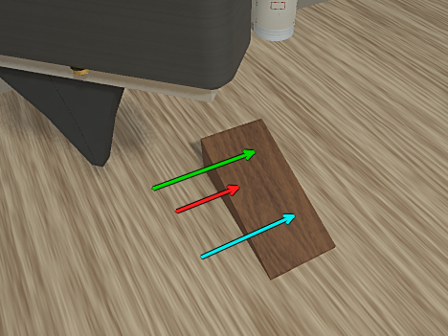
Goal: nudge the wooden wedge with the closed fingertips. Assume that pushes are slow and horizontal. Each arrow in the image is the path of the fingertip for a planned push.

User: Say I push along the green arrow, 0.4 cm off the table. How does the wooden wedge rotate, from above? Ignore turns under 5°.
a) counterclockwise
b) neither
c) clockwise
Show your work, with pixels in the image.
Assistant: The push goes from (153, 188) to (253, 152).
In the image, it goes mostly right.
The center of mass is at (255, 181). Projected to the push's height, it's at (254, 187).
The push's line passes above the center of mass.
Pushing right, above the center of mass, turns it clockwise.
Answer: c
